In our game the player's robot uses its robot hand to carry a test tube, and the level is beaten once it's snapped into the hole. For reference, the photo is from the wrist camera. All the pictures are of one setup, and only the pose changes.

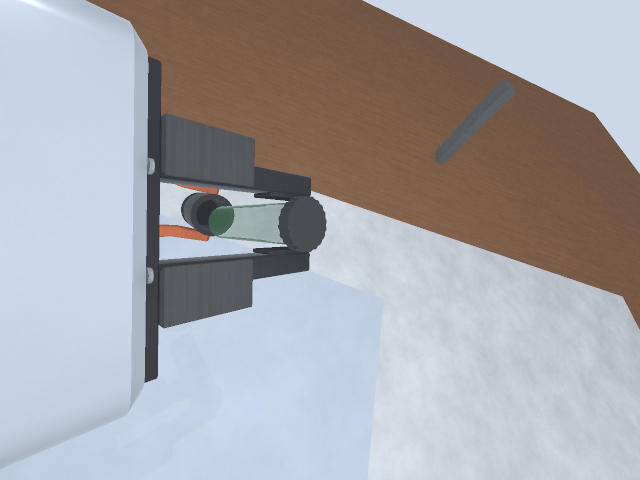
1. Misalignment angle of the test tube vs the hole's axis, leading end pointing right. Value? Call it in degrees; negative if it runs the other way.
-15.0
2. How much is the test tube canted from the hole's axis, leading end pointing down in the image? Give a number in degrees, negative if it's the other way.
4.8

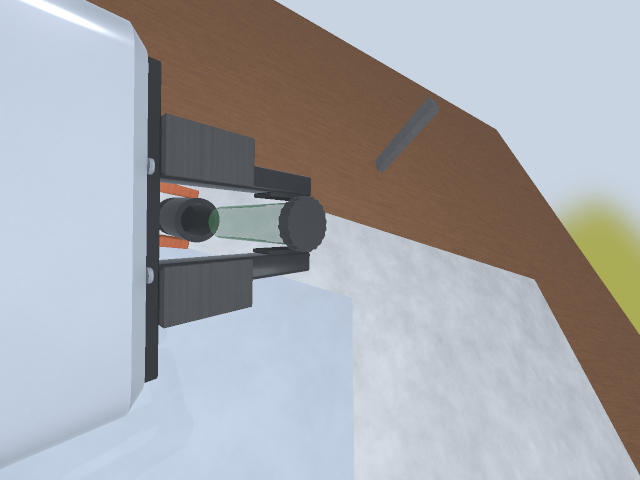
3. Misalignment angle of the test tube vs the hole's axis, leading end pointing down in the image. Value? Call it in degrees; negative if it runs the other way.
3.8
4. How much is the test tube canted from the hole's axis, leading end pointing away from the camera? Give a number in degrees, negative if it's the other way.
-2.7

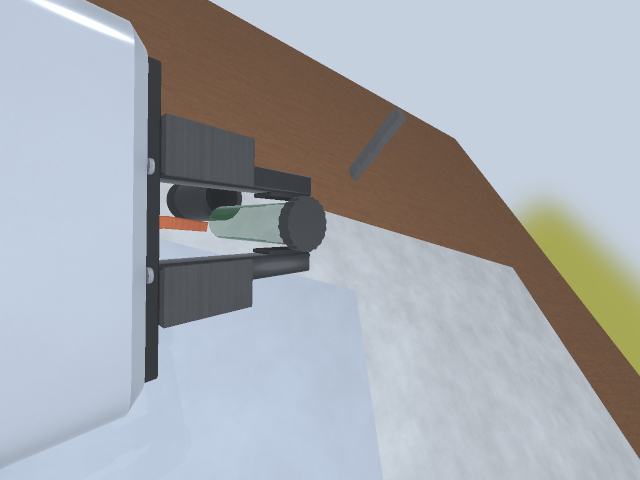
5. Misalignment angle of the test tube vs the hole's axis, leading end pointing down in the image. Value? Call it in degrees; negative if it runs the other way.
-0.5
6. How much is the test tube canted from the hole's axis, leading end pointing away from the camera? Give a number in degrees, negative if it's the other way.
2.3

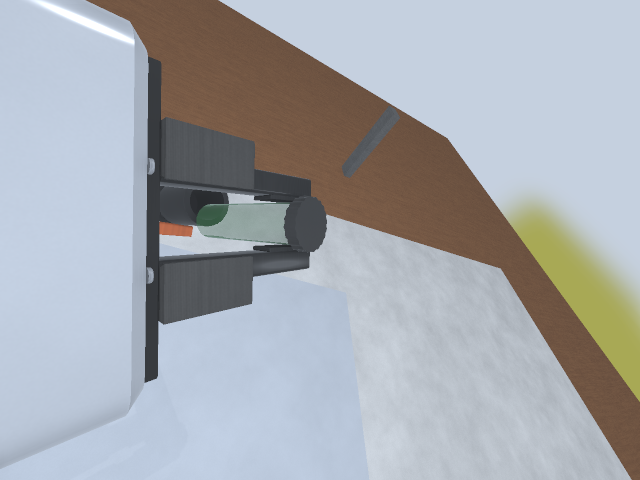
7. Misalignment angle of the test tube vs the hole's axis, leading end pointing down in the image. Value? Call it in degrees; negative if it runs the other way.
-0.7
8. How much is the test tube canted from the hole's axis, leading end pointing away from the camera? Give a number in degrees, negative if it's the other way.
-4.3

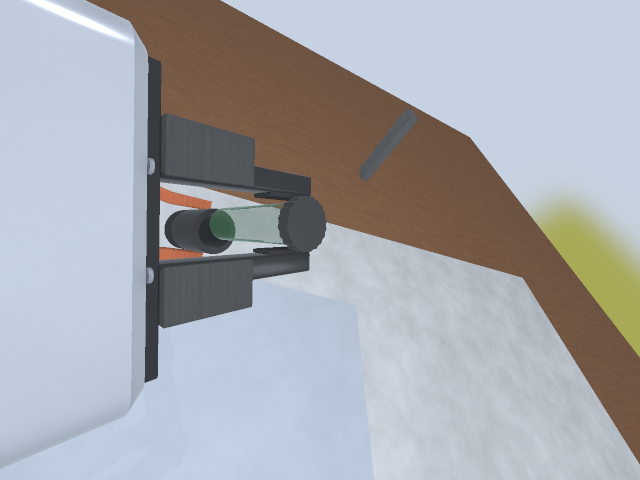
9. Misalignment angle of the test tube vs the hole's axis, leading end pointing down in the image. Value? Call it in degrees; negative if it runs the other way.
0.8
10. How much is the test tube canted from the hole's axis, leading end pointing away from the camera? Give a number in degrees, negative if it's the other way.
0.7

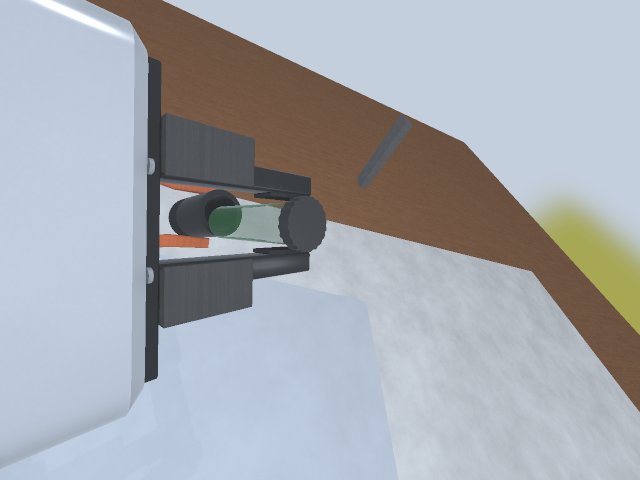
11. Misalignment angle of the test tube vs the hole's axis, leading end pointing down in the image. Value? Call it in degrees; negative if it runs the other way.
-4.0

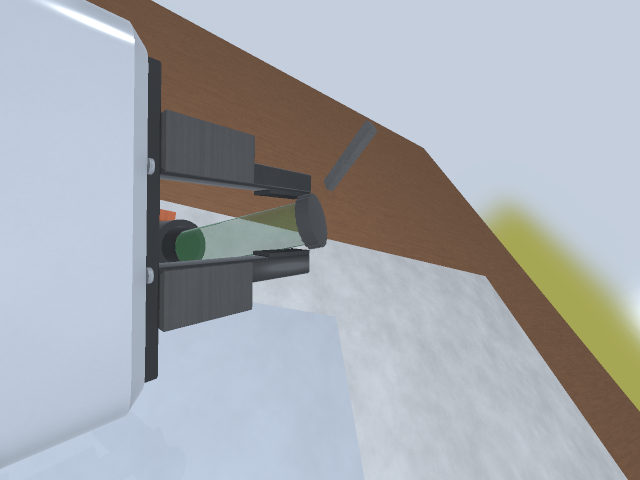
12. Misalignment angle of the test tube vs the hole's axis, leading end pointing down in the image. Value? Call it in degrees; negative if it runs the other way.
10.3
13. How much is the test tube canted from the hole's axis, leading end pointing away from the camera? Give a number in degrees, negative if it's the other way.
-16.9
